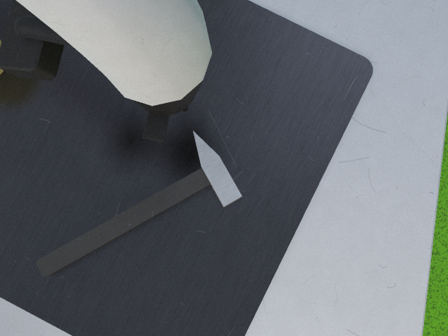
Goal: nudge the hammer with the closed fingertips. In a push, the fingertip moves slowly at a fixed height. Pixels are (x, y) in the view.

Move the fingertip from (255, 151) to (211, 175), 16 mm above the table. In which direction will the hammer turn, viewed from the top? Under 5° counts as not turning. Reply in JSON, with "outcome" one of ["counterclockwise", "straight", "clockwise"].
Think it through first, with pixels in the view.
In the view, it goes mostly left.
The center of mass is at (204, 180).
The push's line passes through the center of mass.
Pushing left, through the center of mass, slides it with almost no turn.
Answer: {"outcome": "straight"}
